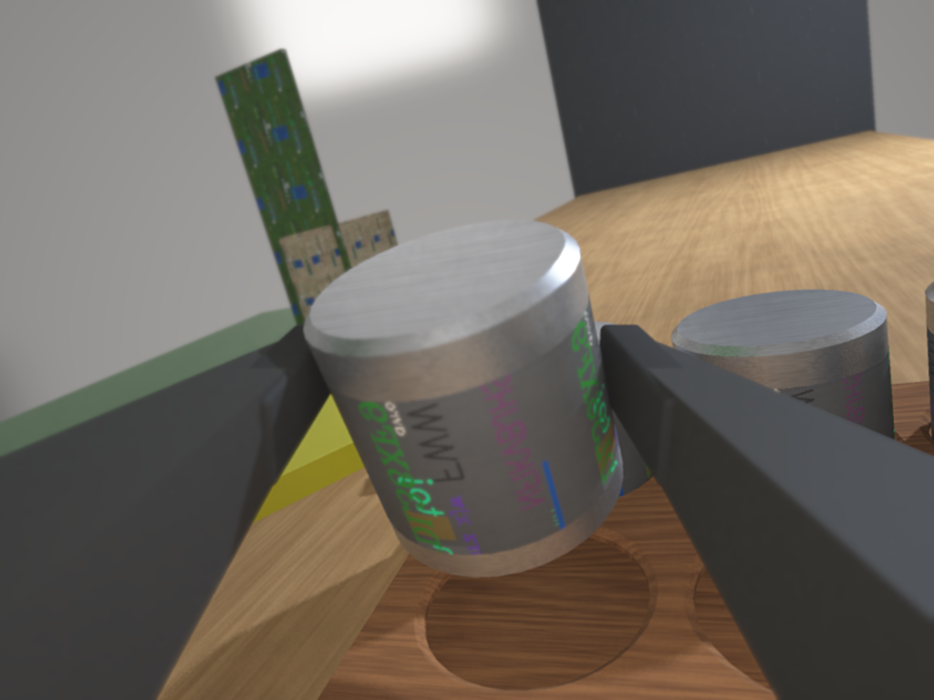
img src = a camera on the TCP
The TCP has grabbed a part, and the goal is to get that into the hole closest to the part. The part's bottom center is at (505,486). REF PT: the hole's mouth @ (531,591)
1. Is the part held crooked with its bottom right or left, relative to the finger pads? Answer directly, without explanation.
Right
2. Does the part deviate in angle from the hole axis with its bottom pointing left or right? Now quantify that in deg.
3° right
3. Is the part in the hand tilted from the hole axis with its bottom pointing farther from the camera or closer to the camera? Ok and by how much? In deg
12° farther
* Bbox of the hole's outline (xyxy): [422, 525, 648, 684]
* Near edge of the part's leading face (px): (528,568)
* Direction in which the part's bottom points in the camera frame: [0.27, 0.85, 0.46]
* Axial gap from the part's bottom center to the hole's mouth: 27.9 mm
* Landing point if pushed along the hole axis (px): (532,590)
